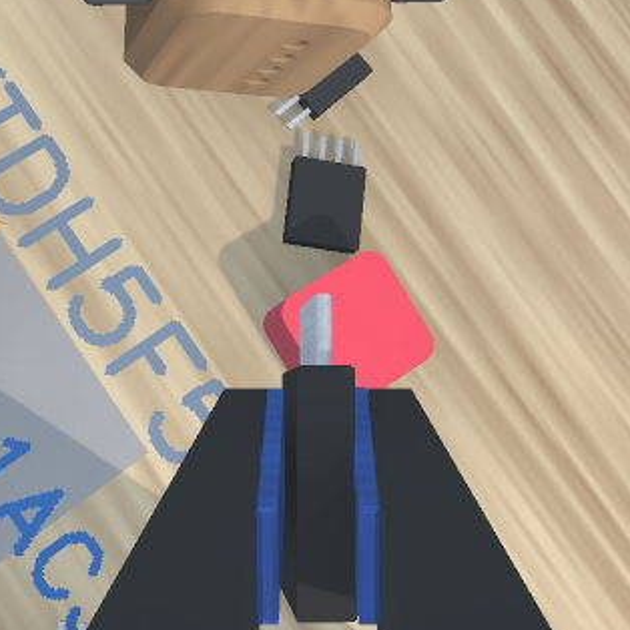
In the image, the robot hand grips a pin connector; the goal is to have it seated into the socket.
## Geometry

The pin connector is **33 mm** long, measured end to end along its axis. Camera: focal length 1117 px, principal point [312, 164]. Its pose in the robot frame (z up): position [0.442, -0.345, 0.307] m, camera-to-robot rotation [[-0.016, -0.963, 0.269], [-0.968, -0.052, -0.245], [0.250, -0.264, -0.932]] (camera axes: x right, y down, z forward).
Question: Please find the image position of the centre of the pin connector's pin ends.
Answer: [314, 302]

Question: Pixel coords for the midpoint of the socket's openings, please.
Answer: [275, 63]

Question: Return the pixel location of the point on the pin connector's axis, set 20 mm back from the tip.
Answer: [315, 483]

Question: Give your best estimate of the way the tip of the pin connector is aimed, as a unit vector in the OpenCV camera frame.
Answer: [0.00, -0.98, 0.22]

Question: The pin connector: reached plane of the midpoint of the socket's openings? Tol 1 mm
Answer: No

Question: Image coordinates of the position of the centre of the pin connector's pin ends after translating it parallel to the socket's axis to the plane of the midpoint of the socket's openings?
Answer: [314, 59]

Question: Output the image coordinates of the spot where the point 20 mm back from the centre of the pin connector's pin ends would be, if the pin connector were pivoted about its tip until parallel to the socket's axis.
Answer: [315, 483]

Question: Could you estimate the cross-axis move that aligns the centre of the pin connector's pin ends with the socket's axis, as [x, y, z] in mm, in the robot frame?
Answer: [0.2, 4.1, -2.8]

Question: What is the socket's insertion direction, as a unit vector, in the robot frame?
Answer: [1.00, 0.00, 0.05]

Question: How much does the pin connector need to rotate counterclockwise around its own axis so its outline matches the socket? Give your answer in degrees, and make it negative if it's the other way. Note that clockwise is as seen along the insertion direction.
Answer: -14.3

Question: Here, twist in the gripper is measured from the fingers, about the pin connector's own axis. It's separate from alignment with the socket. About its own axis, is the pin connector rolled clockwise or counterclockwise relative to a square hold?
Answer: Clockwise
